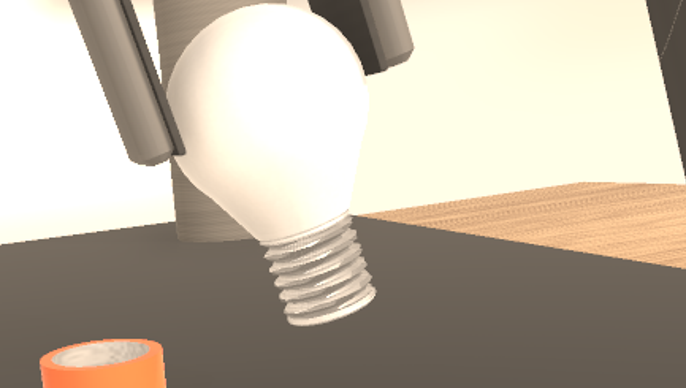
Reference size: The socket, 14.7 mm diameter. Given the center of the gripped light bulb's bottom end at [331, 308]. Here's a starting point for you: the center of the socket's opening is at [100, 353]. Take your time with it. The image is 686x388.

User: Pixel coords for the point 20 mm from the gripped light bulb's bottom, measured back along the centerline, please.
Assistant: [289, 183]
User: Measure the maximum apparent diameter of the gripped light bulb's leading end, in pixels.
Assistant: 91 px
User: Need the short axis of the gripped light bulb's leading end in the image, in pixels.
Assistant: 24 px
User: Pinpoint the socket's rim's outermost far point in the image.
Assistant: [105, 342]
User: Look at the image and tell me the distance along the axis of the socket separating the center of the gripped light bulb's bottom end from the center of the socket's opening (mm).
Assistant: 1.8 mm
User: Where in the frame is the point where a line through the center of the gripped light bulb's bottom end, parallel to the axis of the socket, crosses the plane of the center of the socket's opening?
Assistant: [332, 320]
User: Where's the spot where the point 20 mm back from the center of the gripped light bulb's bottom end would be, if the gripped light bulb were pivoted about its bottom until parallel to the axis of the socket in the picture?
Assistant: [324, 174]
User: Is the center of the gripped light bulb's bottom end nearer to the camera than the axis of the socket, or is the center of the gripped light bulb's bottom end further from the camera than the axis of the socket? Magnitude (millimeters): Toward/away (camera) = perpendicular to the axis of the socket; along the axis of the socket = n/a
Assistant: Further, 8.4 mm
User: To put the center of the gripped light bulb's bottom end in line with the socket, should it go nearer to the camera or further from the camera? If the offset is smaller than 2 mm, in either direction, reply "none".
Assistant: Nearer
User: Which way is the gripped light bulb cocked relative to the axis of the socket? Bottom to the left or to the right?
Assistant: Right
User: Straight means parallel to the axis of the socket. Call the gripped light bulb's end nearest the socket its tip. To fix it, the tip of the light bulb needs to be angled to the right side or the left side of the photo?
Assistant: It needs to be angled to the left side.
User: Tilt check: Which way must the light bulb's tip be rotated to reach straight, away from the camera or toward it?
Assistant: The tip must be rotated 2° toward the camera.
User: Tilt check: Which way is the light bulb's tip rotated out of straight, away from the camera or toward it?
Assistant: The tip is rotated 2° away from the camera.
